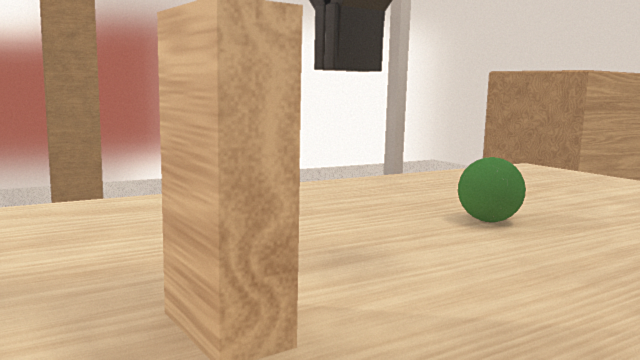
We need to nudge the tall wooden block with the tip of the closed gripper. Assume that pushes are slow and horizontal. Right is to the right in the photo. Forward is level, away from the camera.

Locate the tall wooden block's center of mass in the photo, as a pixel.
(225, 176)
